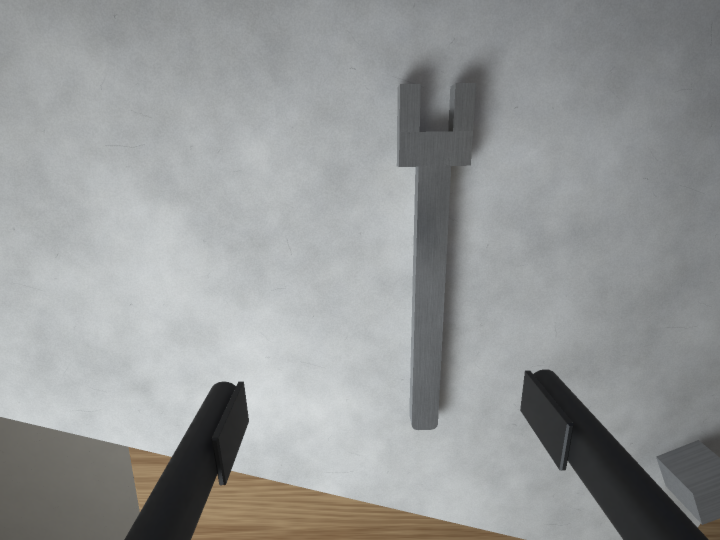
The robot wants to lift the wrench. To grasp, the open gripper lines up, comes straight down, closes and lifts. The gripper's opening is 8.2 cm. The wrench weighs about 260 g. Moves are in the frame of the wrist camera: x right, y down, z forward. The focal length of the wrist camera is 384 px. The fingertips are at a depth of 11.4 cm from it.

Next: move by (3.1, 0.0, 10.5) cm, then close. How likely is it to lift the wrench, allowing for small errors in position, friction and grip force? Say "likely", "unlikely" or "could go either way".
could go either way

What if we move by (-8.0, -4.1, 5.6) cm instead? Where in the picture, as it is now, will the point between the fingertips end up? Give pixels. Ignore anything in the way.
(196, 263)

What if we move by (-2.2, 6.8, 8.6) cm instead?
(332, 472)

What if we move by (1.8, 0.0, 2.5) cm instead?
(429, 373)

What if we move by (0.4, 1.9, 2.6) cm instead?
(390, 425)
